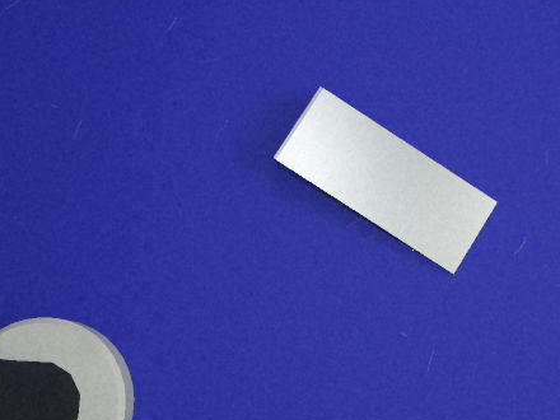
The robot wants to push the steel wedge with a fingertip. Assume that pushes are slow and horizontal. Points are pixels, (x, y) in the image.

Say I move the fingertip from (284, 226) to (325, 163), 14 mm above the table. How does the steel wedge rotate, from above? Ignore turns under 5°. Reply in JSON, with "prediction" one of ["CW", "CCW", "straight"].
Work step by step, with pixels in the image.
In the image, it goes mostly up.
The center of mass is at (364, 168).
The push's line passes left of the center of mass.
Pushing up, left of the center of mass, turns it clockwise.
Answer: {"prediction": "CW"}
